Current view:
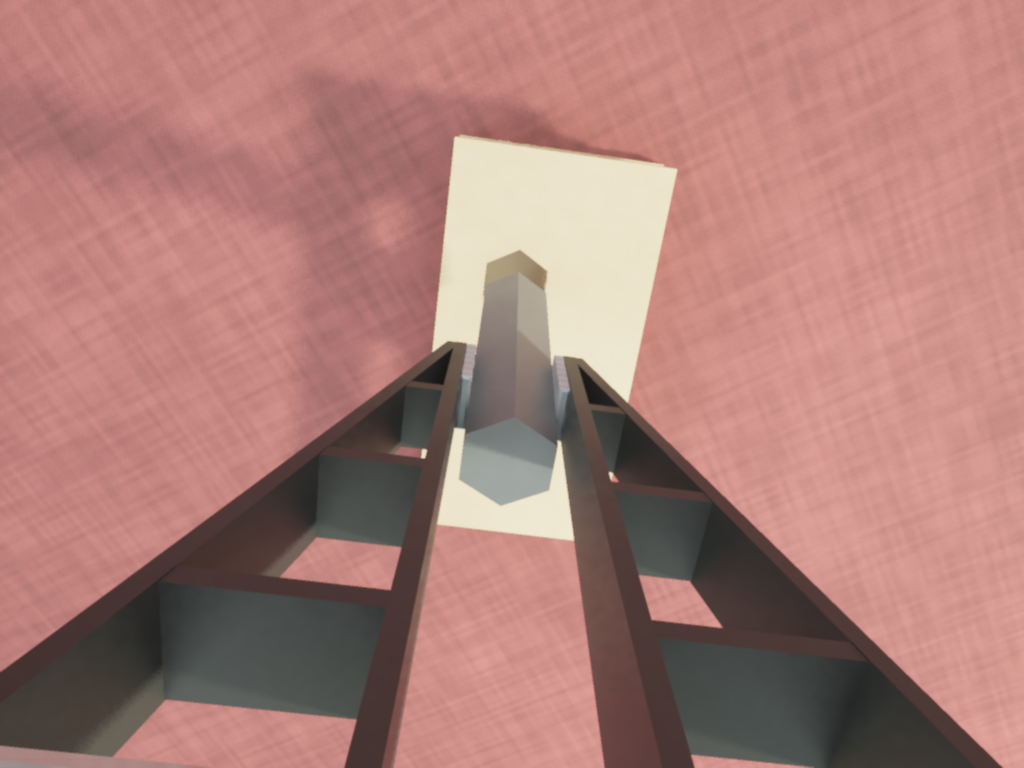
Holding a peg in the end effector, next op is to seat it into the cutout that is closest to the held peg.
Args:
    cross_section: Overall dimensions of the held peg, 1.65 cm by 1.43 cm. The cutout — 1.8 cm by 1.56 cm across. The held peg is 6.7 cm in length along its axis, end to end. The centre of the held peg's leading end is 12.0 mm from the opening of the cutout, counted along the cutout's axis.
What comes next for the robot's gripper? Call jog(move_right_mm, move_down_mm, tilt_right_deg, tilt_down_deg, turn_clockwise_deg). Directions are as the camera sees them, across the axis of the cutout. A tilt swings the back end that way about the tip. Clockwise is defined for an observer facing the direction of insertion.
jog(0.4, -2.1, 1, -7, 0)
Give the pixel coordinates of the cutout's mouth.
(515, 285)
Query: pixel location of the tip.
(513, 304)
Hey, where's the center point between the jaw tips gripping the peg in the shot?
(511, 373)
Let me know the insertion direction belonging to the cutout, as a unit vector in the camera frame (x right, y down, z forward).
[0.00, -0.36, 0.93]
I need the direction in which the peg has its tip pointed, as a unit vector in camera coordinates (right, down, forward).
[0.02, -0.46, 0.89]
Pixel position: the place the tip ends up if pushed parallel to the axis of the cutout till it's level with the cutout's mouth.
(513, 293)
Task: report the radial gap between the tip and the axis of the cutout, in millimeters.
2
